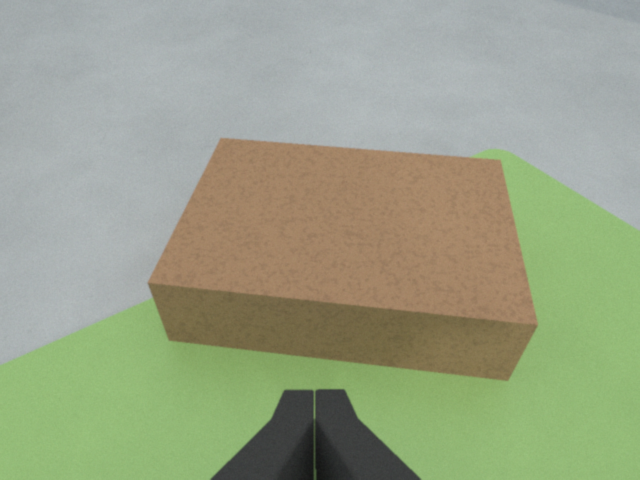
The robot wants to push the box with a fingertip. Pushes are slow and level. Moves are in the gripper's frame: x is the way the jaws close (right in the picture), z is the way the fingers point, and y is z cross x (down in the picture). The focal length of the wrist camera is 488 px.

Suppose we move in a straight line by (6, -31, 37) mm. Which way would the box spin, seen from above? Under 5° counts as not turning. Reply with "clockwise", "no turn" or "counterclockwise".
no turn
